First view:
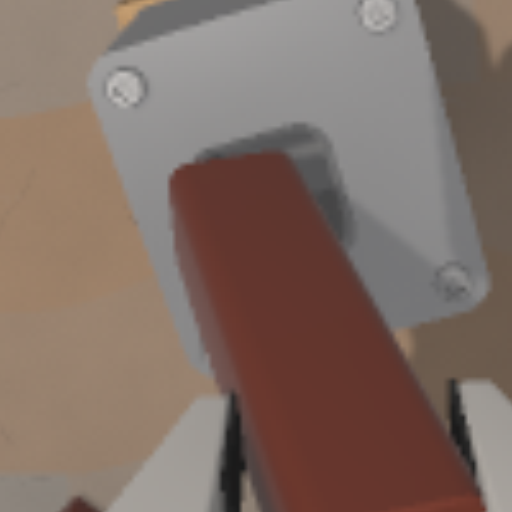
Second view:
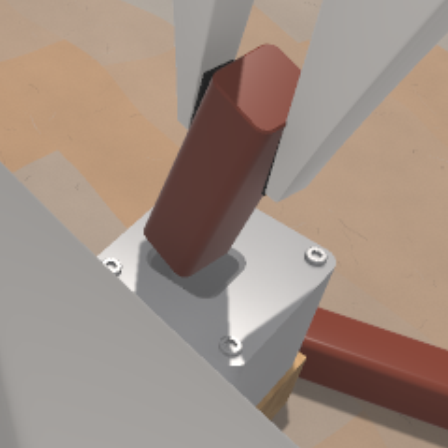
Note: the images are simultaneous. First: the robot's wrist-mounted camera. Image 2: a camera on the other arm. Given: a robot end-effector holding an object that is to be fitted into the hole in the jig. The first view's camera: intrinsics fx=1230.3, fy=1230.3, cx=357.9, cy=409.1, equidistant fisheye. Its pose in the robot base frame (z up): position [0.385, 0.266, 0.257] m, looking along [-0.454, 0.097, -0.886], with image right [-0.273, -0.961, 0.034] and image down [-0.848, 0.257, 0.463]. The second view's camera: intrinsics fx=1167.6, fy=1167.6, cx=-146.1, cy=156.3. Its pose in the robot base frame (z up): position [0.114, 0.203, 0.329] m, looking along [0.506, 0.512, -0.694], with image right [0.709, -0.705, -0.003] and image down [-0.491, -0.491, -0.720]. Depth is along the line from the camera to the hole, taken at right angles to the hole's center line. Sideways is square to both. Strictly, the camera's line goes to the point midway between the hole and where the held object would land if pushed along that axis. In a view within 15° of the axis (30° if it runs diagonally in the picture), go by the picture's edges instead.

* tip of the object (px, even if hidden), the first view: (234, 212)
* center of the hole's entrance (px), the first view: (271, 205)
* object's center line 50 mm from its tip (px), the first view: (321, 410)
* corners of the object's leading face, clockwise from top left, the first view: (169, 168), (290, 149), (295, 255), (180, 274)
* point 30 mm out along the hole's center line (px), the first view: (264, 279)
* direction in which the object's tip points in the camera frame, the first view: [-0.28, -0.58, 0.77]
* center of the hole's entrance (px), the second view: (196, 260)
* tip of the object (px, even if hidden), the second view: (186, 239)
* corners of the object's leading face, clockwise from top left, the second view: (141, 230), (190, 200), (231, 248), (181, 279)
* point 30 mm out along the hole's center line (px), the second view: (219, 184)
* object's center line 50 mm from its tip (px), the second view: (233, 151)
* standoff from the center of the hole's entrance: 3.4 mm
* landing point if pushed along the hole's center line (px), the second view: (183, 247)
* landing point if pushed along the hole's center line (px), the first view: (235, 205)
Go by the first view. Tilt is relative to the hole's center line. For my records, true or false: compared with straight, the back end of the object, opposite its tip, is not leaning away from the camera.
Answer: False
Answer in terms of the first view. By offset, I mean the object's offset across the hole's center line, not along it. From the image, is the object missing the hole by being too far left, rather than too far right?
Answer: Yes
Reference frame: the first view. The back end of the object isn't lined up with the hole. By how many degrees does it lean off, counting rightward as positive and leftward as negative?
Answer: +15.6°
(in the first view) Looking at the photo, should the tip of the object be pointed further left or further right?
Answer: It should be pointed further right.
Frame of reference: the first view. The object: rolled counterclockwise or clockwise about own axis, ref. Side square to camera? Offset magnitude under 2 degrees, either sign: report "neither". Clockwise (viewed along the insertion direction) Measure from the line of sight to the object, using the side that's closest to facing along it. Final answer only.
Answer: clockwise
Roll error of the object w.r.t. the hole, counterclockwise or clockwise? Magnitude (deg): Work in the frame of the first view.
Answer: clockwise, 13.3 degrees
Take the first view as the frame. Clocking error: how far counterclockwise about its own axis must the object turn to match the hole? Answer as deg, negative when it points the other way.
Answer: 13.3
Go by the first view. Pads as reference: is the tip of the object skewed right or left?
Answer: left
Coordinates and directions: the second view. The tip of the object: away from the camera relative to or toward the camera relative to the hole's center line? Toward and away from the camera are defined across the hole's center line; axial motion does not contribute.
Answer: away
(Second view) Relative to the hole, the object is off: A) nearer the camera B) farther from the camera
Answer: B
